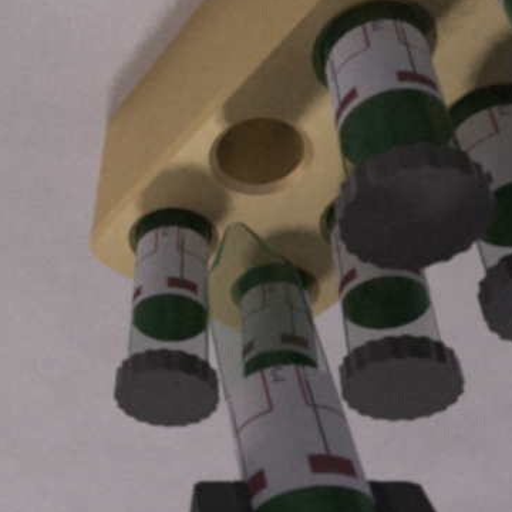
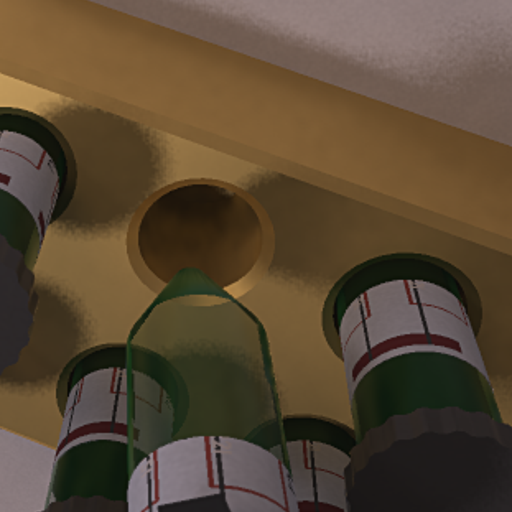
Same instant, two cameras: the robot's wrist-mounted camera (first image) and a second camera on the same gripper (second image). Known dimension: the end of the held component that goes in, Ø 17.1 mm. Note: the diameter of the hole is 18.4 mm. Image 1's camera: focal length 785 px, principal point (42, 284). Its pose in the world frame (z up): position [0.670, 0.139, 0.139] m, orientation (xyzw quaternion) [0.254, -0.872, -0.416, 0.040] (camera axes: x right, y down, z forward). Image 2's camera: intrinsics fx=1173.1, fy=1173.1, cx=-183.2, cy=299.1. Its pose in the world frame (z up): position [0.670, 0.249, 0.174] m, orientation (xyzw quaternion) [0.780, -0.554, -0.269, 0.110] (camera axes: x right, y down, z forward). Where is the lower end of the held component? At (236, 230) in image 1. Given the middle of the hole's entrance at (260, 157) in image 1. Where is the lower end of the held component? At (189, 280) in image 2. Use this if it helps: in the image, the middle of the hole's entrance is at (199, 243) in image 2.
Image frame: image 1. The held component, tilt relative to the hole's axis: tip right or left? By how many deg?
left, 9°

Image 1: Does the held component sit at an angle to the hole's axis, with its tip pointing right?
no

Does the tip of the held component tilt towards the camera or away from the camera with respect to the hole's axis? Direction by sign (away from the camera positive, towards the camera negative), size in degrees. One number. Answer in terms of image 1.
2

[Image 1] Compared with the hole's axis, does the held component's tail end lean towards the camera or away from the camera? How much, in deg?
towards, 2°
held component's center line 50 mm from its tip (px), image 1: (293, 448)
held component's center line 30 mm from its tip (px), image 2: (203, 428)
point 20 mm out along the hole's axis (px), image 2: (195, 305)
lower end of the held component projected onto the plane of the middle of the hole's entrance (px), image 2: (194, 211)
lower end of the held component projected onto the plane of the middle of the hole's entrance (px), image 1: (234, 155)

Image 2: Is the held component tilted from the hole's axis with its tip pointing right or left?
left

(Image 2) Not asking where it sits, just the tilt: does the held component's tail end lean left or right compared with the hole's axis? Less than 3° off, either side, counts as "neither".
right
